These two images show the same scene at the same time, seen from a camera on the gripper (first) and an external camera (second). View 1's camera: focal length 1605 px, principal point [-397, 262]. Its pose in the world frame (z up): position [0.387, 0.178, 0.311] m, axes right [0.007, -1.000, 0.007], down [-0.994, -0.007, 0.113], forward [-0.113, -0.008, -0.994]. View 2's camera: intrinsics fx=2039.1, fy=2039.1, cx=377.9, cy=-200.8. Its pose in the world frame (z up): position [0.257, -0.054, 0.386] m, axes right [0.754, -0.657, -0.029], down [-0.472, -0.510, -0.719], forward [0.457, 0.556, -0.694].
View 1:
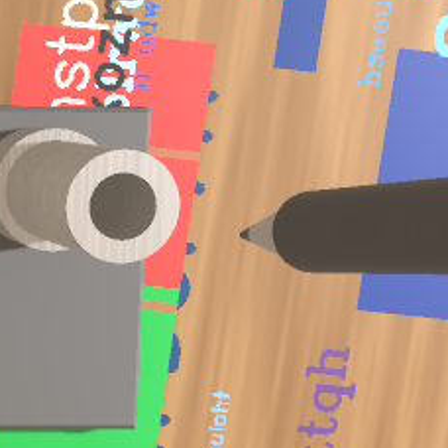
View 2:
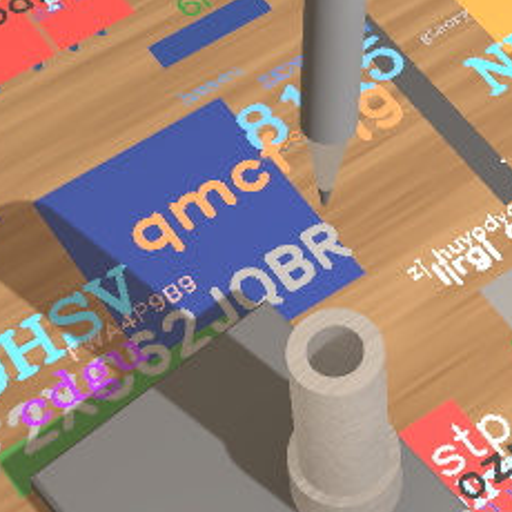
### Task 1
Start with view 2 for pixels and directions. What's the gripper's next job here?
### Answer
Tilt the held pen's back end 5.0° to the left and 4.2° nearer to the camera, pivoting on its leading end. Then guide it straight in.
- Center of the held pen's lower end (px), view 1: [243, 234]
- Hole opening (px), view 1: [122, 206]
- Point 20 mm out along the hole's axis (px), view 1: [170, 218]
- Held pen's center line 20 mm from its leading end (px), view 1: [315, 231]
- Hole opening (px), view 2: [335, 351]
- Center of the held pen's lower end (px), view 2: [324, 204]
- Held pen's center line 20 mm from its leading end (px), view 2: [328, 119]
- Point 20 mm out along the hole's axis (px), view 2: [329, 287]
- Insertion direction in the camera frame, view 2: [0.03, 0.72, 0.69]
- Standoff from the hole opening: 44.2 mm
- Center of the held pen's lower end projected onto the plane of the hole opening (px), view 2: [336, 352]
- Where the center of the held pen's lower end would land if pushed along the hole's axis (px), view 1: [124, 206]
